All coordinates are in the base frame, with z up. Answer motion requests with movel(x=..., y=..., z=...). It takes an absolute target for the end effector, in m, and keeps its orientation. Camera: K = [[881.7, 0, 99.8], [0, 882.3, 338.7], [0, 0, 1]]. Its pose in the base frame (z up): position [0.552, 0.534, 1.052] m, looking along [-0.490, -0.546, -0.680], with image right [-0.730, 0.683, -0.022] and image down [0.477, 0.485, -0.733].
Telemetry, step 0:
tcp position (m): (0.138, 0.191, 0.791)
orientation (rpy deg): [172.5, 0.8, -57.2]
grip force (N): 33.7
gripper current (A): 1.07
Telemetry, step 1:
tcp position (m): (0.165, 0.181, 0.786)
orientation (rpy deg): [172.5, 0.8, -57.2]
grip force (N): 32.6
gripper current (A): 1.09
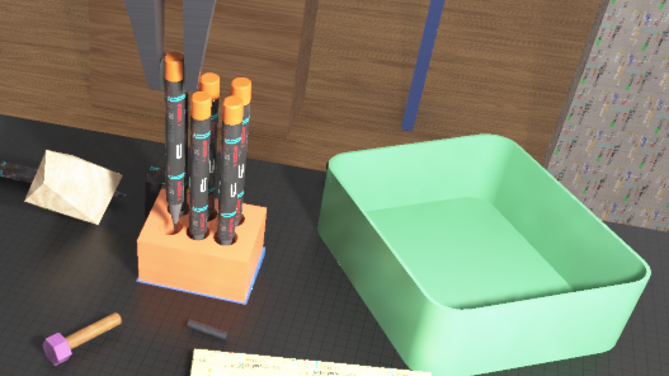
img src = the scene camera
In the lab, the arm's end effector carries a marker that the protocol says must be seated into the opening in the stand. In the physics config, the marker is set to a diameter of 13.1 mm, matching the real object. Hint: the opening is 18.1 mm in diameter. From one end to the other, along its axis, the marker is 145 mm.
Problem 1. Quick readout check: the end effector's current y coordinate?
0.181
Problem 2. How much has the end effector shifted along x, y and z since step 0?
(0.027, -0.010, -0.005)
